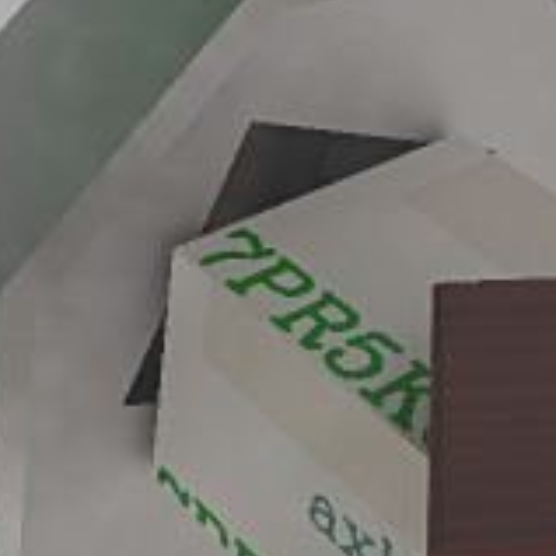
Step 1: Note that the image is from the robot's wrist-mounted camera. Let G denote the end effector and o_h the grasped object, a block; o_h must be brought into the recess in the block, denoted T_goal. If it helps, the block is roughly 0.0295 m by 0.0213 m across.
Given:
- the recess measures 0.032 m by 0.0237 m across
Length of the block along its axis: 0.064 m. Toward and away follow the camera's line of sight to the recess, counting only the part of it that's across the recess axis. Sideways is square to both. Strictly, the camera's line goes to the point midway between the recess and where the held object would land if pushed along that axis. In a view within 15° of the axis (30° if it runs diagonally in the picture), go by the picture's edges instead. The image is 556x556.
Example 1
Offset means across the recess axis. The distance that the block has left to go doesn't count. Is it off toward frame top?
No
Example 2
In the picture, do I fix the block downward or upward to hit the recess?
Fix it upward in the picture.
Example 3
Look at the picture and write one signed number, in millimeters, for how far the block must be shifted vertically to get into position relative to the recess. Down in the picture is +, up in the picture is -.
-2.5 mm
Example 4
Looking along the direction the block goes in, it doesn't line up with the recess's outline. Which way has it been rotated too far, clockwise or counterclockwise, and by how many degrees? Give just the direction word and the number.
counterclockwise 23
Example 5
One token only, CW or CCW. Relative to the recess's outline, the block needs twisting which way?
CW
